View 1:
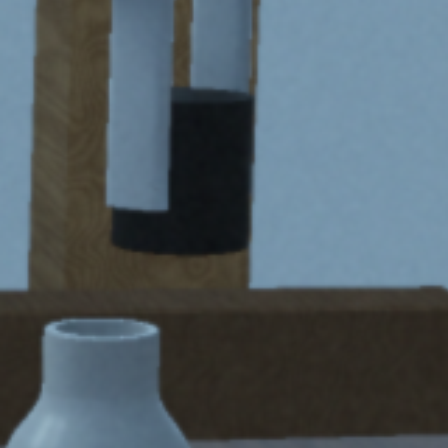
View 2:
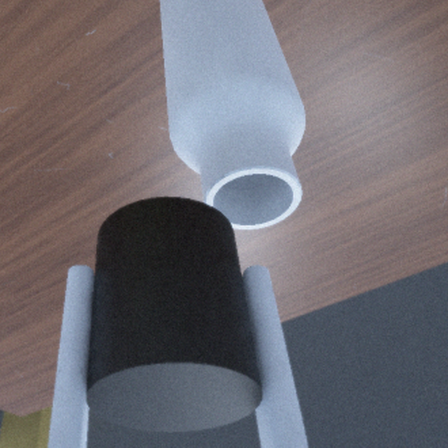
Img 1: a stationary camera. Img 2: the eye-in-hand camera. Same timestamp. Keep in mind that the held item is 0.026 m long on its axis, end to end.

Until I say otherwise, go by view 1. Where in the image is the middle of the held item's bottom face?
(180, 245)
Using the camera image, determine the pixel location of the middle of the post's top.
(102, 328)
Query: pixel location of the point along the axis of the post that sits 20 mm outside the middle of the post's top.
(106, 208)
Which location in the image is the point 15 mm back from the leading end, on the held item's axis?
(183, 157)
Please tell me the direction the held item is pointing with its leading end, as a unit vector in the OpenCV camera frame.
[-0.05, 0.99, 0.10]
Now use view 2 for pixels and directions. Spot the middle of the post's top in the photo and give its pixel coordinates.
(252, 200)
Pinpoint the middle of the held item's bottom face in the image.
(165, 239)
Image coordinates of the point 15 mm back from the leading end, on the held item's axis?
(169, 324)
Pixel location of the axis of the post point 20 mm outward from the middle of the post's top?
(273, 295)
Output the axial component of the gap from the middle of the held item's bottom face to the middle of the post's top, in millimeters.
12.1
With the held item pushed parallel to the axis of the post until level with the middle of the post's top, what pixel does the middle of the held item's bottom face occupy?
(162, 186)
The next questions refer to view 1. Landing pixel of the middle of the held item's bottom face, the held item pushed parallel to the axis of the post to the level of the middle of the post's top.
(178, 316)
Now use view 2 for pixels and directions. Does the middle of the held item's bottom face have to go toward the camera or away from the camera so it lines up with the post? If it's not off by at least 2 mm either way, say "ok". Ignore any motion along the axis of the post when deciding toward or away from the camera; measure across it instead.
Away
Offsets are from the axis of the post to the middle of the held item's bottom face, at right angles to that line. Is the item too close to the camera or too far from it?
Too close
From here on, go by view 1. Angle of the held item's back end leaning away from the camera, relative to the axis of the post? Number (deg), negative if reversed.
0
